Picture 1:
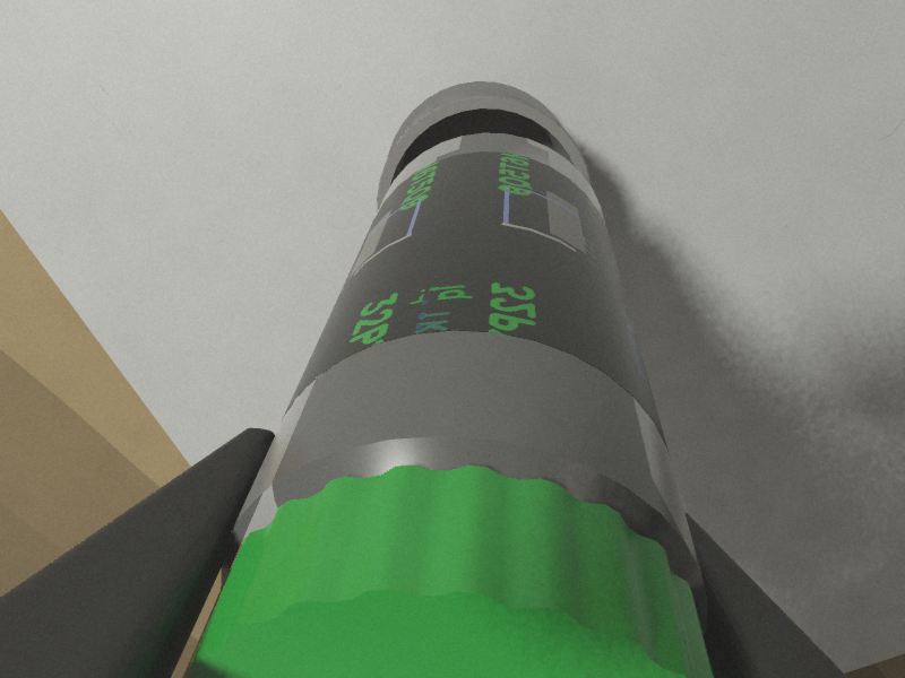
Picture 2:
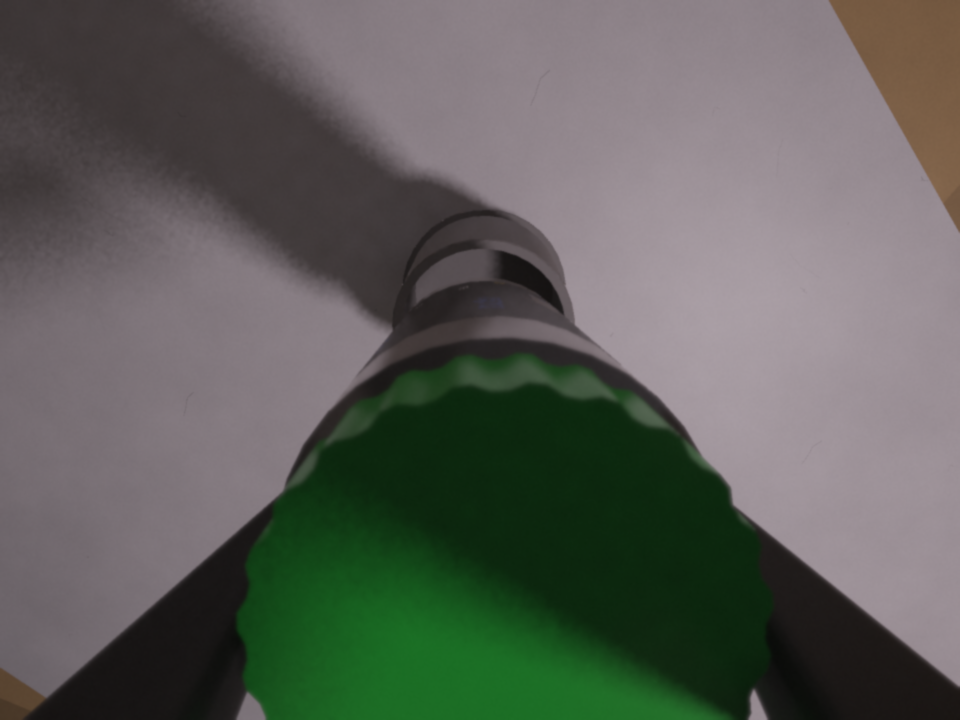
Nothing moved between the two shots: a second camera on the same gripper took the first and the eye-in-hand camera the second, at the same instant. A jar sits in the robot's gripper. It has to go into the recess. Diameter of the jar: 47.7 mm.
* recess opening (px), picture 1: (484, 210)
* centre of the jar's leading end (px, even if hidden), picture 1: (489, 244)
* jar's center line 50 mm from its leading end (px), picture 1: (478, 382)
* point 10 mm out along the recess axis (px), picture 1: (486, 218)
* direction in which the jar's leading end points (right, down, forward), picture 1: [0.08, -0.53, 0.85]
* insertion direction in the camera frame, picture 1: [0.01, -0.38, 0.93]
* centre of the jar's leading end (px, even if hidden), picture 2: (482, 372)
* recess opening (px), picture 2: (483, 330)
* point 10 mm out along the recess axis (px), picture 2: (483, 341)
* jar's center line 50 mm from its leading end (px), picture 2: (488, 436)
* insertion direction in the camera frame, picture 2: [0.01, -0.38, 0.93]
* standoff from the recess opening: 3.33 cm
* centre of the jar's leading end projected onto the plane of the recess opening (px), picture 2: (483, 328)
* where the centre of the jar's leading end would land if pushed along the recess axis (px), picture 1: (484, 211)

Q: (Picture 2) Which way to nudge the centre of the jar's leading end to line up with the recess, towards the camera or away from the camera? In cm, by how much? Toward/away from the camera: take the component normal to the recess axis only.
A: away, 0.04 cm

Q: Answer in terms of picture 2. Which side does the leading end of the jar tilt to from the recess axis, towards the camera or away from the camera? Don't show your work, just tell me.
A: away

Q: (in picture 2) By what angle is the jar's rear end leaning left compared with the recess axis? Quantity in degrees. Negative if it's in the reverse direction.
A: -1
